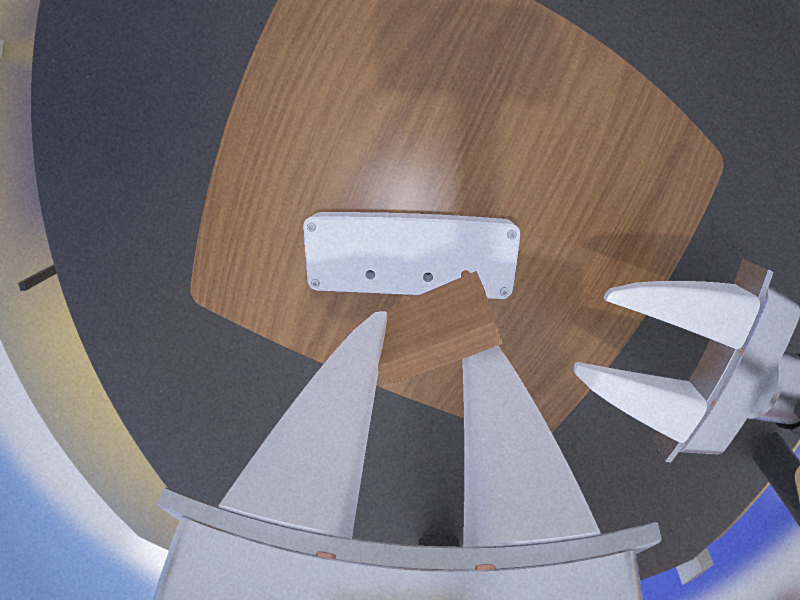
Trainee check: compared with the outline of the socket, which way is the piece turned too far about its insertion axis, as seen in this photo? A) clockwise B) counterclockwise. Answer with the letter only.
B

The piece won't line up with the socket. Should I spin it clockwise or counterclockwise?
Spin it 28° clockwise.

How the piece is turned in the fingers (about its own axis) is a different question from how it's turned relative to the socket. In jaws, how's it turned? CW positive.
-28°

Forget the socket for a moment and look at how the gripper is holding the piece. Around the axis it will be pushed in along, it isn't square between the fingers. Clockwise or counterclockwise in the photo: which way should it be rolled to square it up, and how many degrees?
clockwise, 28 degrees

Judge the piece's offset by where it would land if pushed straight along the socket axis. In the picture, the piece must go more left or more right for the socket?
More left

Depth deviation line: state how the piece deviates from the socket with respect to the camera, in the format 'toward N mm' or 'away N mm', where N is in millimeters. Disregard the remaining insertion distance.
toward 5 mm

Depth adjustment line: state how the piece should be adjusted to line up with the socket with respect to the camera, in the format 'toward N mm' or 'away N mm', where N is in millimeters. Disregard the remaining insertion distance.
away 5 mm

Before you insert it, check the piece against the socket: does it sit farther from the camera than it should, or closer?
Closer

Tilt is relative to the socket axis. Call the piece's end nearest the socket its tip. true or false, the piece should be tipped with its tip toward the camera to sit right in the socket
false

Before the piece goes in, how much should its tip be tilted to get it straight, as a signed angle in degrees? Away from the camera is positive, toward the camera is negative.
+2°

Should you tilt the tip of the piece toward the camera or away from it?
away
